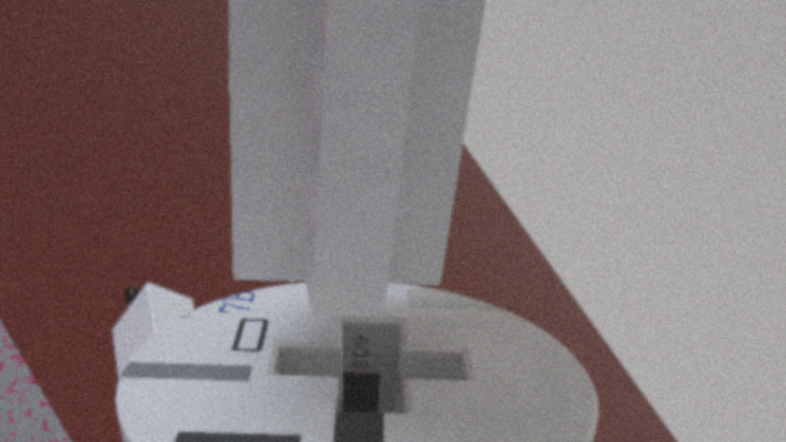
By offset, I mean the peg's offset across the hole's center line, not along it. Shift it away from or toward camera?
Toward
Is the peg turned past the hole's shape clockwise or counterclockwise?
counterclockwise
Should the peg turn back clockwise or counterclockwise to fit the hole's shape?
clockwise
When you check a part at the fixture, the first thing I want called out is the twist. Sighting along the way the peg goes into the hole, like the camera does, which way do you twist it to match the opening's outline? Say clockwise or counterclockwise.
clockwise
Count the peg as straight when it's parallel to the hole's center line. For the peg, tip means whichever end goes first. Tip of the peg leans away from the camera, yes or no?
Yes
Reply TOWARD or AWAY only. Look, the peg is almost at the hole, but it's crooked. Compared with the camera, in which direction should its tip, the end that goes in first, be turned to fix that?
TOWARD
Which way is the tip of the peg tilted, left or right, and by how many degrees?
Left, 4 degrees
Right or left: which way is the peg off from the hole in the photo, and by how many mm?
Left, 6.9 mm
